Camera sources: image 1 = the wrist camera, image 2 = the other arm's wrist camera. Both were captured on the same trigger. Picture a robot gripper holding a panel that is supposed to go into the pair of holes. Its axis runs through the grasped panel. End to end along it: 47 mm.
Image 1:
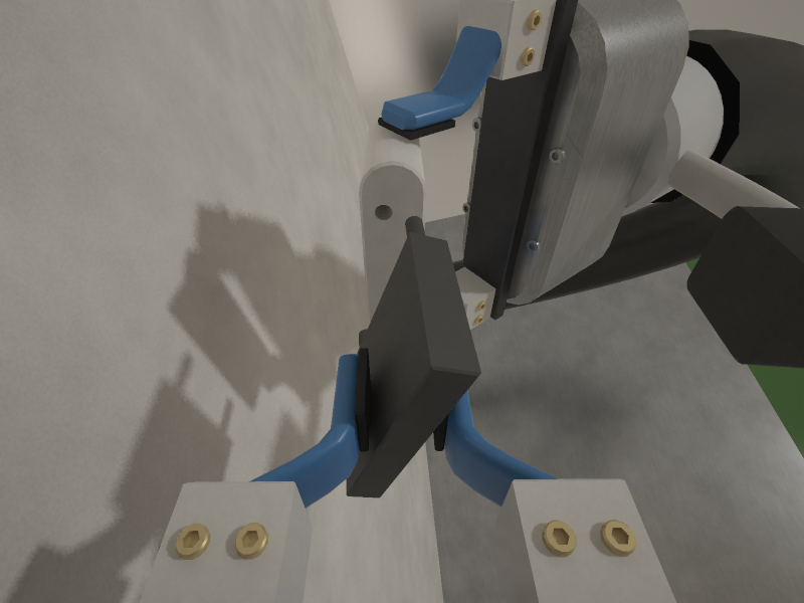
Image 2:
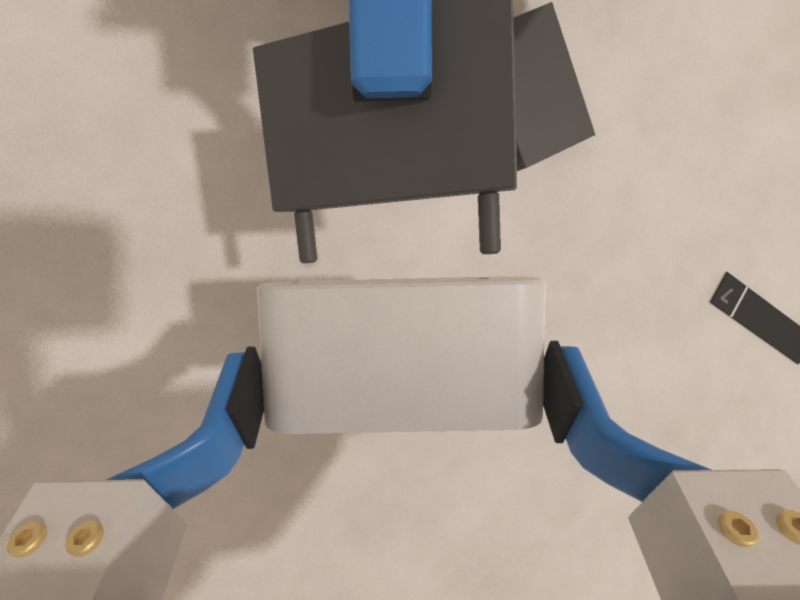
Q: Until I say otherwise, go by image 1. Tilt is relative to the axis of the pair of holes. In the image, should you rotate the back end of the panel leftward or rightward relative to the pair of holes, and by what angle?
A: Leftward, 4°
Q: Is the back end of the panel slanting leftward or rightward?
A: It slants rightward.
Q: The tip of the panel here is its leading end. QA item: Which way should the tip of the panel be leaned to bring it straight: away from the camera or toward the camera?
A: The tip should be leaned 3° away from the camera.
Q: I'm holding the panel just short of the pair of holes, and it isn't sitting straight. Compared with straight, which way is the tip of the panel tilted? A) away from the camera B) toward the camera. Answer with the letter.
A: B
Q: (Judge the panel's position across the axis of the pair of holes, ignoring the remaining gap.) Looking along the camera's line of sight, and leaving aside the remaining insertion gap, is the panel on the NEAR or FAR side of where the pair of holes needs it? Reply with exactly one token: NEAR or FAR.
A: NEAR
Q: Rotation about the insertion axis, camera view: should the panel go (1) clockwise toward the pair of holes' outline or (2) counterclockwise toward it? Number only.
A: 2
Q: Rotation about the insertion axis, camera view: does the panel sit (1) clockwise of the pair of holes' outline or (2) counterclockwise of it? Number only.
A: 1
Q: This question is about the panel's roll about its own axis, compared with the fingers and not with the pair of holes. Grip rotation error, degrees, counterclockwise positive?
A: -19°
